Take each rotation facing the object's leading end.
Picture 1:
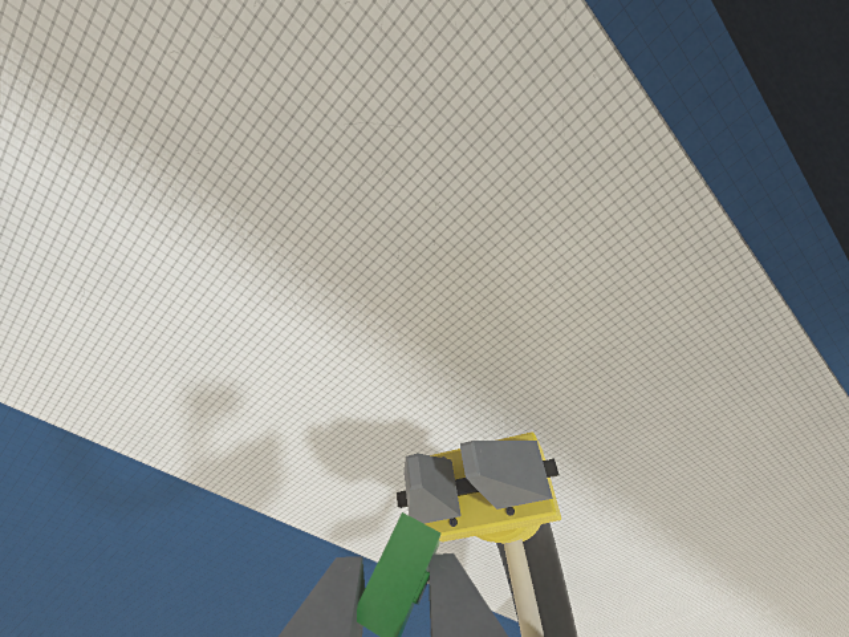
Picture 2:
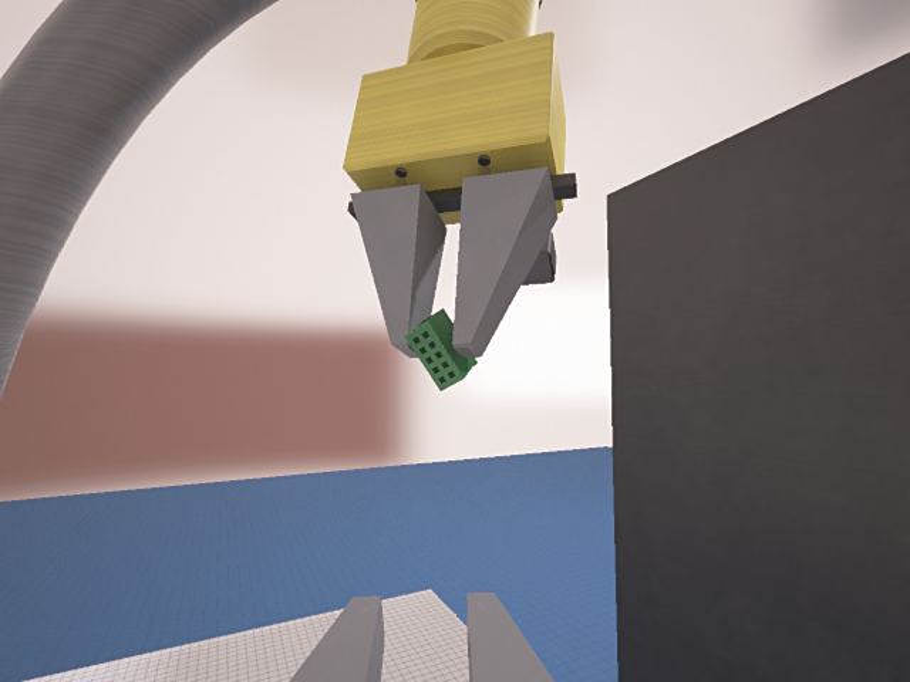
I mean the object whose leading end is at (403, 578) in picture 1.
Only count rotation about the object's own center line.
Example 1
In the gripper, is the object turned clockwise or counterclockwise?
counterclockwise
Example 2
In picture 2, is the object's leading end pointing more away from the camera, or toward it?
toward
